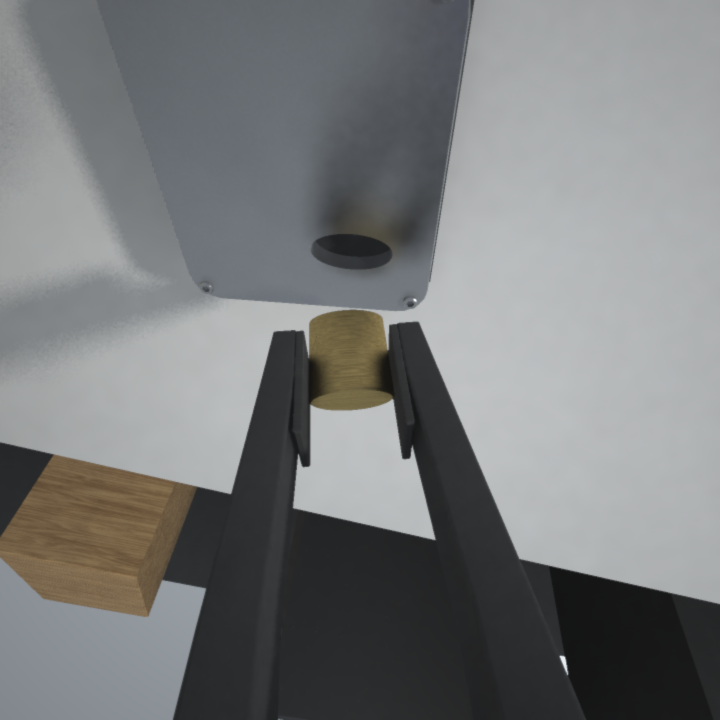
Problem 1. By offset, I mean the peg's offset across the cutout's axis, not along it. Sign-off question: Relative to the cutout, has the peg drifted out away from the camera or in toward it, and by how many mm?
Out away from the camera, 14.8 mm
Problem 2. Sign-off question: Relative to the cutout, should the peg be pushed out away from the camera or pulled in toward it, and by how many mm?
In toward the camera, 14.8 mm
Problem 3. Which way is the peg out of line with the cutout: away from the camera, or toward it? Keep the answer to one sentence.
It is out of line away from the camera.
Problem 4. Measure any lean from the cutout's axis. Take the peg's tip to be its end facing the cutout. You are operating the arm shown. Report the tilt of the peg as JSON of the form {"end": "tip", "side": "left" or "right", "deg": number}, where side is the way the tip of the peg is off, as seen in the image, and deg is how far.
{"end": "tip", "side": "left", "deg": 10.0}
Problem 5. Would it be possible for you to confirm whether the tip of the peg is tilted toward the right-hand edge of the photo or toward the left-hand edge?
It is tilted toward the left-hand edge.
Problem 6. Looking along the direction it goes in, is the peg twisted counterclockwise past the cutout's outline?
Yes.
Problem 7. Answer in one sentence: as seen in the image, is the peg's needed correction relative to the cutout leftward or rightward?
Its needed correction is leftward.
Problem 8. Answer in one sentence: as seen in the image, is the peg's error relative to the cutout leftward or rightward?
Its error is rightward.
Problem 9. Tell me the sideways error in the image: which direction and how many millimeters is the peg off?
Right, 2.5 mm
